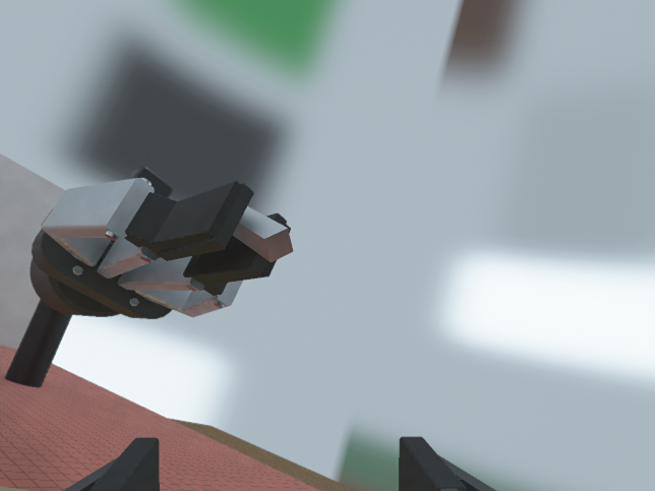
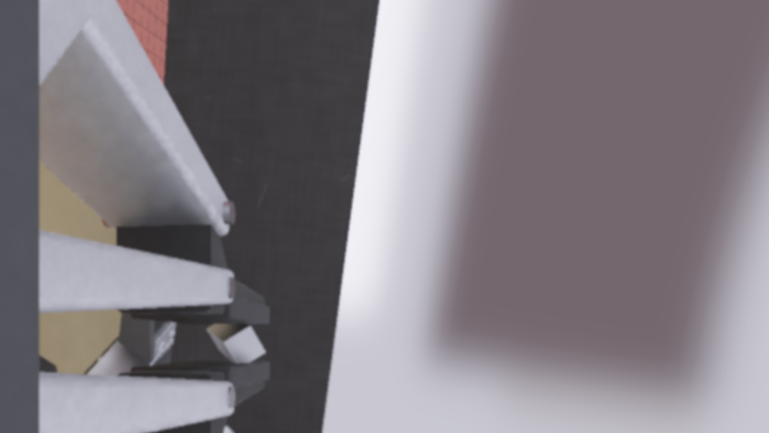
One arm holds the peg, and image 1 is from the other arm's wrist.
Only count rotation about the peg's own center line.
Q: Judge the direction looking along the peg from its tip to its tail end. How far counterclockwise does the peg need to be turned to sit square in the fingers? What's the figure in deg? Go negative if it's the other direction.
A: 31.5
